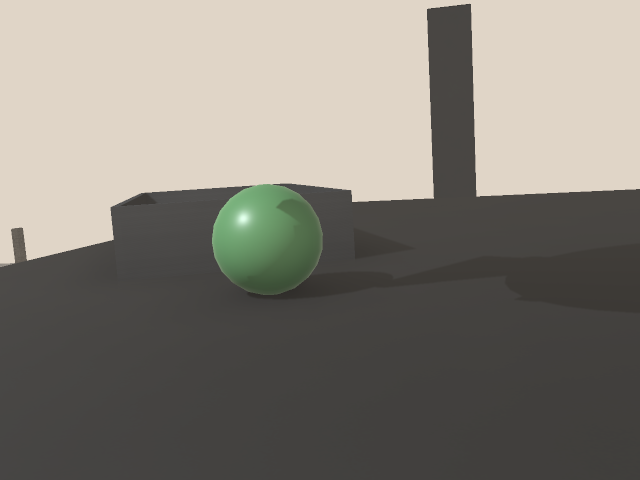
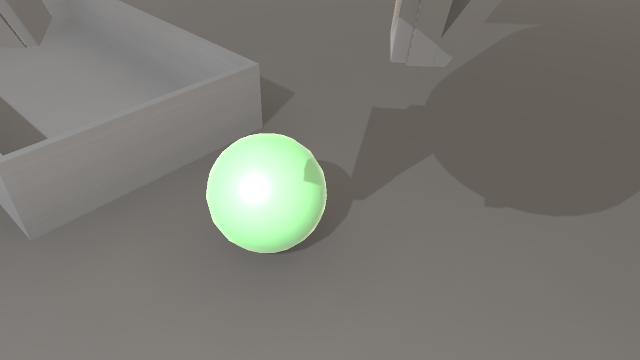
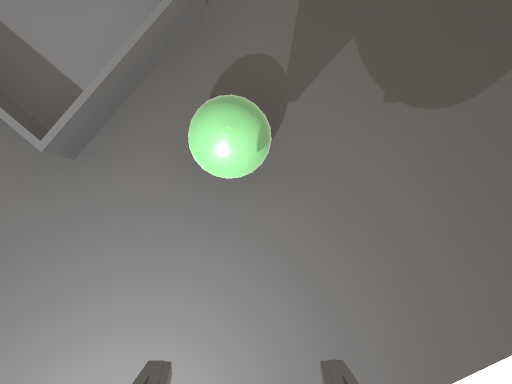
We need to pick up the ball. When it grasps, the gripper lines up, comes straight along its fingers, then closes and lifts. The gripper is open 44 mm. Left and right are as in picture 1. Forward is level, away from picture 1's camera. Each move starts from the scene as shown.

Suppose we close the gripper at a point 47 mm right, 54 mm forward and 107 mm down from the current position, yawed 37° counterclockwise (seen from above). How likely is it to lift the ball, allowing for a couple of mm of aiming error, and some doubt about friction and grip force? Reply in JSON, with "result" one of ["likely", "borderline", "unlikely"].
{"result": "unlikely"}

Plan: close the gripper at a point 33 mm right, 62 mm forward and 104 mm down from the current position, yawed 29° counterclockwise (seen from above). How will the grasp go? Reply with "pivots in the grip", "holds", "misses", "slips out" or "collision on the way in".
collision on the way in

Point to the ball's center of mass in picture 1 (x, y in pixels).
(267, 239)

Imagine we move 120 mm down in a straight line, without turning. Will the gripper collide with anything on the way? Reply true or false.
true

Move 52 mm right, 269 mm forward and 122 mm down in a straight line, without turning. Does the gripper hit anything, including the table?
Yes

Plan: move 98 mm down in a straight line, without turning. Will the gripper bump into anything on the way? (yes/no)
no

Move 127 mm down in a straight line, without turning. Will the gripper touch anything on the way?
Yes
